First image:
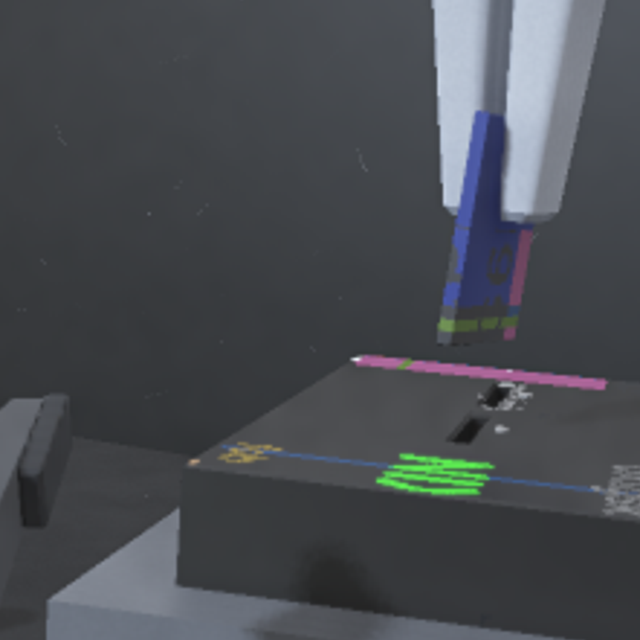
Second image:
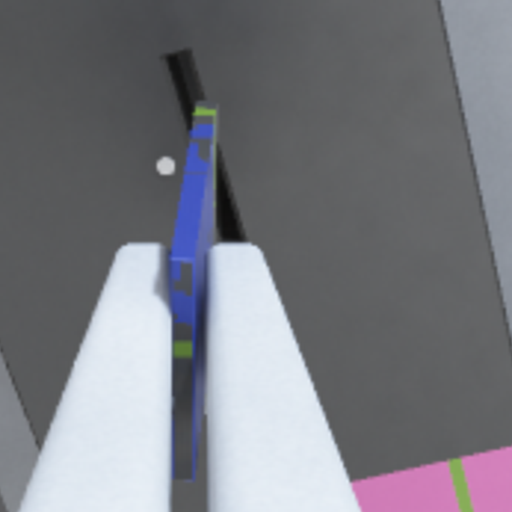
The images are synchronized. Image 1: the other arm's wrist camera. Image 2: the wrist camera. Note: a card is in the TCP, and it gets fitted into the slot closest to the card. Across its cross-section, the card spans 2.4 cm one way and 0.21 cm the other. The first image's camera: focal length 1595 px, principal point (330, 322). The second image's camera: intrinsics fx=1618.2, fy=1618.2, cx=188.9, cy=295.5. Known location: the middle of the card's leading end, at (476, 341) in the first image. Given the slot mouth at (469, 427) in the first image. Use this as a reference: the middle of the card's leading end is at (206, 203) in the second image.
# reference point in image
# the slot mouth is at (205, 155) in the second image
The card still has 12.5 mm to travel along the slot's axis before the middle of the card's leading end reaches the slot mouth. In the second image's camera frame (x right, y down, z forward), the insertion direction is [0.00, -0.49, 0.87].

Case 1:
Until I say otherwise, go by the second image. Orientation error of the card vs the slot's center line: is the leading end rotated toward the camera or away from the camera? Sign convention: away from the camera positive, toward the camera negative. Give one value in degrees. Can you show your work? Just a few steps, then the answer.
If it were straight, the card would be seen about 26° from end-on
It's seen about 29° from end-on
Its back end leans 29 - 26 = 3° away from the camera, so its leading end points toward the camera
So: -3
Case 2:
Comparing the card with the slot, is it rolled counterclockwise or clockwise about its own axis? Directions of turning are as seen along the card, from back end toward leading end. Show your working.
Across its leading end, its midline runs from (196, 203) to (216, 204)
Matched to the slot, that would run from (196, 205) to (216, 201)
So it's rolled about 16° clockwise
So: clockwise
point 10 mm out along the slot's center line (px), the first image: (475, 358)
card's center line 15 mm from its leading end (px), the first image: (494, 238)
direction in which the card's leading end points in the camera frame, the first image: [-0.16, 0.98, 0.12]
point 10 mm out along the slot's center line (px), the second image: (206, 193)
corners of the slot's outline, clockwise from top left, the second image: (165, 59), (186, 54), (243, 245), (222, 250)
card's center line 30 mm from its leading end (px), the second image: (184, 362)
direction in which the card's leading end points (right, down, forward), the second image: [0.07, -0.53, 0.85]
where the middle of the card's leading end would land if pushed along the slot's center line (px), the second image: (205, 155)
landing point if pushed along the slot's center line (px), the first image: (469, 427)
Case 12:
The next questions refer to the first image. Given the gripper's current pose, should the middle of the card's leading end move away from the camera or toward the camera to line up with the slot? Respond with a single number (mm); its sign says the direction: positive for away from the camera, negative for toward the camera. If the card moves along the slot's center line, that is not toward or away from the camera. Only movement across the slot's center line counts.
0.0
